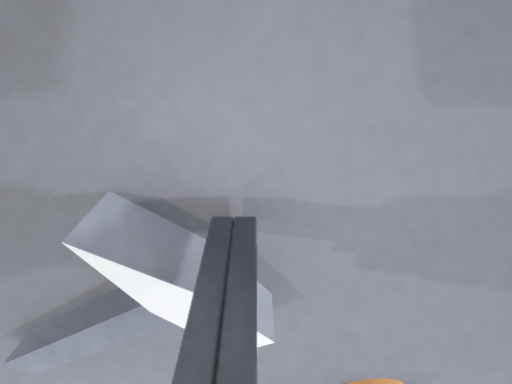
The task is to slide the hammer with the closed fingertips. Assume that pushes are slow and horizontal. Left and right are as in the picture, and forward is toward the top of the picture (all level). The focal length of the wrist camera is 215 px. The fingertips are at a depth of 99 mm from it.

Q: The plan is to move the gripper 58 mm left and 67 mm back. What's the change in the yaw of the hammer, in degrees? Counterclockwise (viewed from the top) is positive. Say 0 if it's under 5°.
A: 52

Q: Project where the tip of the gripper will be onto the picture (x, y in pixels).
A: [151, 305]

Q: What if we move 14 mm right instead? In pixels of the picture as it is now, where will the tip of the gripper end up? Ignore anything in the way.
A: [265, 234]

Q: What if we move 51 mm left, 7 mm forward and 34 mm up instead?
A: [63, 301]
